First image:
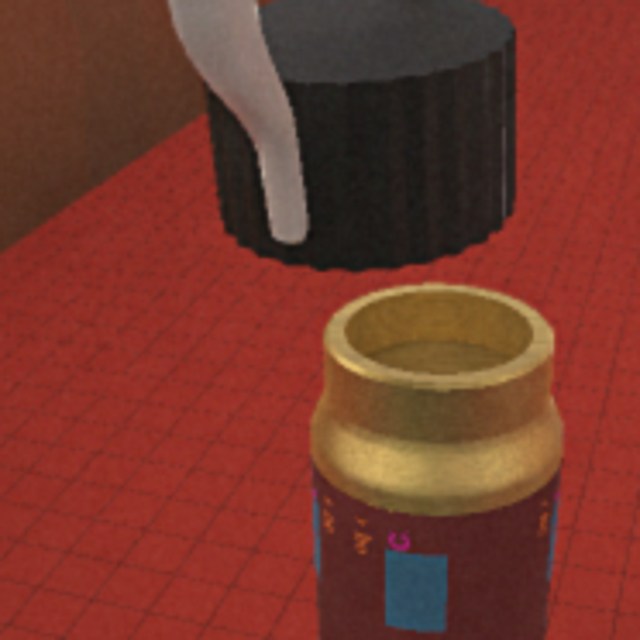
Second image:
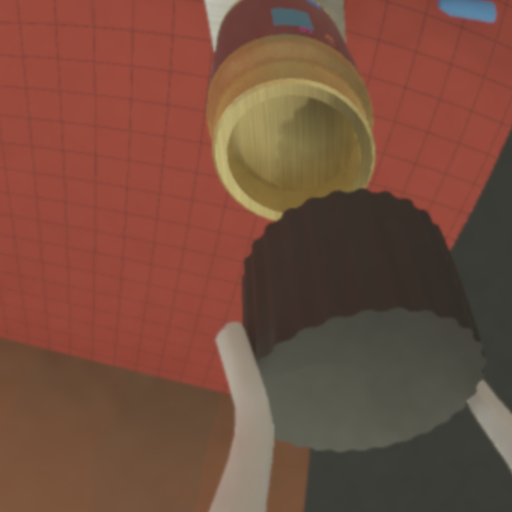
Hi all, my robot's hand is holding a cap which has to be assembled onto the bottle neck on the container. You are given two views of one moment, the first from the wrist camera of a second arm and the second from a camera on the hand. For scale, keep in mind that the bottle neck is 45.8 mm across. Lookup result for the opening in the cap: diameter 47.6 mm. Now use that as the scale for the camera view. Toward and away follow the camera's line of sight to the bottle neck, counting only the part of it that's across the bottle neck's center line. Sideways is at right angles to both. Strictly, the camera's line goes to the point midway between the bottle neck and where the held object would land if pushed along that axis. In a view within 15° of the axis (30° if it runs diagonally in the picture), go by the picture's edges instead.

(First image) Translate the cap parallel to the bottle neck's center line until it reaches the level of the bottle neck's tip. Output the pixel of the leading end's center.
(369, 358)
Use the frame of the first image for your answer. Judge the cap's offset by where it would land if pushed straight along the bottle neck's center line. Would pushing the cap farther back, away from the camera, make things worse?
No
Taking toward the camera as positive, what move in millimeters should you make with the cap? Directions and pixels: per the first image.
-12.3 mm
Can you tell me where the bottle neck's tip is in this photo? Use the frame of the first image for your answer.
(439, 329)
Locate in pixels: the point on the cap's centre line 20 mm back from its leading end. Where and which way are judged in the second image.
(359, 346)
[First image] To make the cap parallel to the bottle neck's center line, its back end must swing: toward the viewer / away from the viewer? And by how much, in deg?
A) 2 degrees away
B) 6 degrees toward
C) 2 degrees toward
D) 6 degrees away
D
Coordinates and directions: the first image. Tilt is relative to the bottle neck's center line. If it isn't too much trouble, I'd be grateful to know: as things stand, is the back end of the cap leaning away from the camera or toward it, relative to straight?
Toward
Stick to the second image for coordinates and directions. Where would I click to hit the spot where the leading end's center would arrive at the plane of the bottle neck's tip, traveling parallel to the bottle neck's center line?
(336, 200)
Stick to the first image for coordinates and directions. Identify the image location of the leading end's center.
(367, 201)
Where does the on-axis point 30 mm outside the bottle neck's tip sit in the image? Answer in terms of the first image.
(441, 186)
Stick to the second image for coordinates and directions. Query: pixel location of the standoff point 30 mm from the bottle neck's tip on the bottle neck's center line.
(299, 227)
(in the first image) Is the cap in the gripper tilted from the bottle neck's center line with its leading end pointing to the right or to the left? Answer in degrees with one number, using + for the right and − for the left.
2
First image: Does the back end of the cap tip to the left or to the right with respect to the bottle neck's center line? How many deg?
Left, 2 degrees
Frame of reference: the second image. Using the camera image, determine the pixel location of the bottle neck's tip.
(294, 158)
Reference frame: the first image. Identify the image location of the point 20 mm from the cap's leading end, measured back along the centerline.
(361, 95)
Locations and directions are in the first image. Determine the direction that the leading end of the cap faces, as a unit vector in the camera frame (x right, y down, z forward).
[0.06, 0.82, 0.56]
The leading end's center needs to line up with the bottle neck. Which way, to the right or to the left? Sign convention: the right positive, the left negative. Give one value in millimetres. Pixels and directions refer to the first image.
13.5
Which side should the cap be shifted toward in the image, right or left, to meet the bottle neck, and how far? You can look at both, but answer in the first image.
Right, 13.5 mm
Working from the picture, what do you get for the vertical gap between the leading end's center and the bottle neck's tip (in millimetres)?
31.5 mm
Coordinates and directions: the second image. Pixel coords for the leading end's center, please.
(346, 278)
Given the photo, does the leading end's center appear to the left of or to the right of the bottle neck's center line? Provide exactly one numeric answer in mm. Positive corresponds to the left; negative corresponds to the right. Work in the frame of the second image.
-10.6
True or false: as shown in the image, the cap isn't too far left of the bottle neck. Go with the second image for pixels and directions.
True
